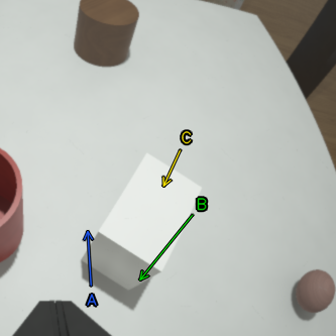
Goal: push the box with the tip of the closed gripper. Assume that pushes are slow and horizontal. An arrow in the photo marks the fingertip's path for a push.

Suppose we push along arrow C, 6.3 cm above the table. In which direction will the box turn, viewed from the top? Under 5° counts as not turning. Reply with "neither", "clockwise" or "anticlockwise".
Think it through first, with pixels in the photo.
The push goes from [180, 150] to [163, 185].
In the photo, it goes mostly down.
The center of mass is at [138, 226]. Projected to the push's height, it's at [149, 214].
The push's line passes through the center of mass.
Pushing down, through the center of mass, slides it with almost no turn.
Answer: neither
